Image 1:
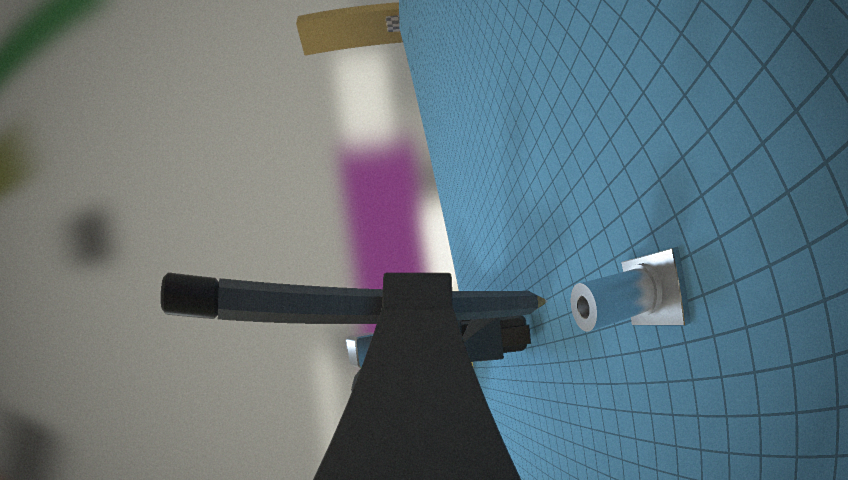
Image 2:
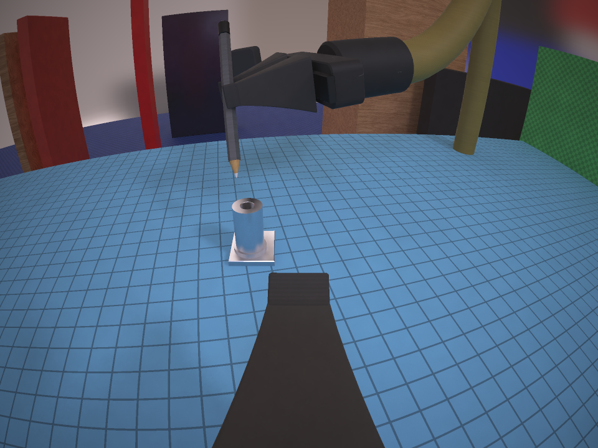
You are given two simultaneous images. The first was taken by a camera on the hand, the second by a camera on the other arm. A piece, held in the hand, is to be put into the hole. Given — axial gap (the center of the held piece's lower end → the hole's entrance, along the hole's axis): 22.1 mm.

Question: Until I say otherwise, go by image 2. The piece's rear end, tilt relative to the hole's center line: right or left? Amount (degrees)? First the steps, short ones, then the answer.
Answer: Leading end at [236, 177]
50 mm back along its center line: [230, 117]
If it were straight, that would be at [232, 115]
The difference has a component of 3.1 px left
At about 1.31 px/mm, that's 3.1 / 1.31 = 2.4 mm
Its rear end leans asin(2.4 / 50) = 3° that way, so its leading end points right
Answer: 3 deg left

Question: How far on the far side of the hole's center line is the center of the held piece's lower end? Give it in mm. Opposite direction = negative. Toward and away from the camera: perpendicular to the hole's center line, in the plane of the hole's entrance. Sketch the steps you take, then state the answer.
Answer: Image 2: leading end at [236, 177], hole at [247, 205]
Image 1: leading end at [546, 301], hole at [583, 307]
Let g be the gap along the axis, d the offset away from image 2's camera, and s the offset to the right in image 2
s ≈ -6.9 mm
In image 2 it looks 22.4 mm out along the axis: 0.86 g + 0.5 d + 0.01 s = 22.4
In image 1 it looks 15.7 mm out along the axis: 0.86 g - 0.51 d - 0.01 s = 15.7
Solving: g = 22.2 mm, d = 6.8 mm
Answer: 6.8

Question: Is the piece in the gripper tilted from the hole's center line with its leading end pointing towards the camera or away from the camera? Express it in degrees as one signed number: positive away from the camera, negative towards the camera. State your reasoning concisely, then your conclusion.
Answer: If it were straight, the piece would be seen about 65° from end-on
It's seen about 97° from end-on
Its rear end leans 97 - 65 = 32° away from the camera, so its leading end points towards the camera
Answer: -32

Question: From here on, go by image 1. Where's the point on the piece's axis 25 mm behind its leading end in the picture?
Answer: [512, 303]

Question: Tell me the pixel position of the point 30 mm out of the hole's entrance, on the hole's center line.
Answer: [529, 321]

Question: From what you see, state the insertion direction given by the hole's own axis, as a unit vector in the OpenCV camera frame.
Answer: [0.99, -0.14, 0.09]

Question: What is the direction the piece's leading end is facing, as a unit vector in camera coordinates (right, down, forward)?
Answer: [0.83, 0.12, 0.55]

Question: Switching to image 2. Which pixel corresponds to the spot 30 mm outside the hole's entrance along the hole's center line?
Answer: [245, 171]

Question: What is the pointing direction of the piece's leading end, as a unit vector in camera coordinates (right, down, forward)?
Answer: [0.13, 0.99, 0.05]

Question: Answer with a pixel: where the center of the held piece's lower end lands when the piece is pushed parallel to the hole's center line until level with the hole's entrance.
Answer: [238, 202]

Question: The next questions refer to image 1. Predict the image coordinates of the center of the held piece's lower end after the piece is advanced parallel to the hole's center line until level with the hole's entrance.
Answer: [586, 291]
